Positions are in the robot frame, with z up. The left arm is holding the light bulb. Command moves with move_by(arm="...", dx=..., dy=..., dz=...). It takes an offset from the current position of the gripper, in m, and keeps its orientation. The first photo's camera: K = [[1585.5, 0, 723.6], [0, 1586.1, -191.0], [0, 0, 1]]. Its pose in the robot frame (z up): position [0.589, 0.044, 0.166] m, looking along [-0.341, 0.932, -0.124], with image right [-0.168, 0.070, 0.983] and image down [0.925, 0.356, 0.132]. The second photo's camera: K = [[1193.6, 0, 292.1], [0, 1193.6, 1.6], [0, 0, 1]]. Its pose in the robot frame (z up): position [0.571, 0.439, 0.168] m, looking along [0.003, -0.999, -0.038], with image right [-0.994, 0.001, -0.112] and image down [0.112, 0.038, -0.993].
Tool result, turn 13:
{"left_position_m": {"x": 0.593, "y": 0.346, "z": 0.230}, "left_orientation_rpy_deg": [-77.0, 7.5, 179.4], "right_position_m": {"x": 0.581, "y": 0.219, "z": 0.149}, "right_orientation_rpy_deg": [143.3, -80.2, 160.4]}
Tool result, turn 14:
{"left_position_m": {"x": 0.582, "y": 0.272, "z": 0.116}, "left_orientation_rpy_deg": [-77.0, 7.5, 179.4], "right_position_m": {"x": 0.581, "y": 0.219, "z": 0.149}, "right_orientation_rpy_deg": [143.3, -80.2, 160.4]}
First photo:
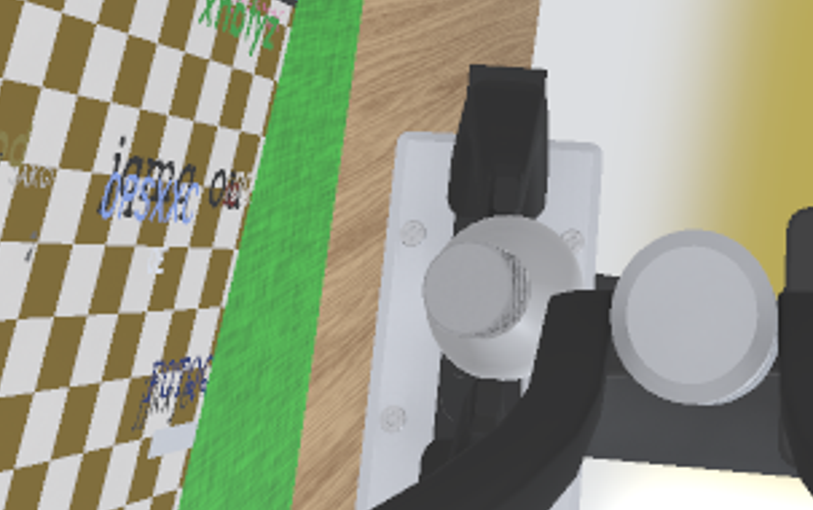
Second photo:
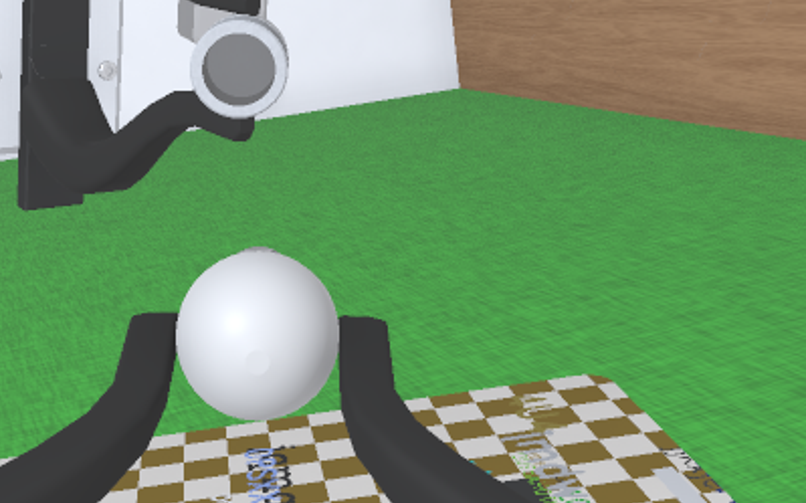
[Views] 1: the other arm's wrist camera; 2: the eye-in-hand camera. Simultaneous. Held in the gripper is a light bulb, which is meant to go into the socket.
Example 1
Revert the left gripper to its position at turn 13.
move_by(arm="left", dx=0.011, dy=0.074, dz=0.114)

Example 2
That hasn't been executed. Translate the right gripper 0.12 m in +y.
move_by(arm="right", dx=0.000, dy=0.120, dz=0.000)
